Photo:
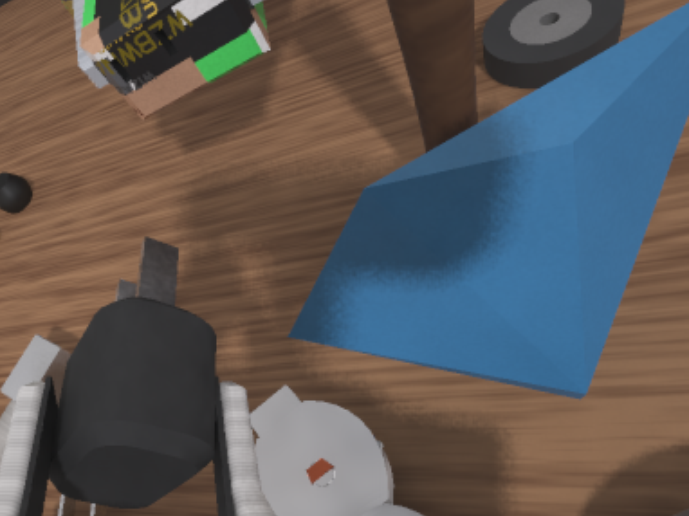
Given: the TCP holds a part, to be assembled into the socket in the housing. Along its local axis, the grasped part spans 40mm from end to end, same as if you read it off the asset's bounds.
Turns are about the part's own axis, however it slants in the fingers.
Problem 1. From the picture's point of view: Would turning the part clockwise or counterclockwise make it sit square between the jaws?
counterclockwise

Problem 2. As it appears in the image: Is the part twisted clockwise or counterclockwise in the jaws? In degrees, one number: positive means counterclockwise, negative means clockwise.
-23
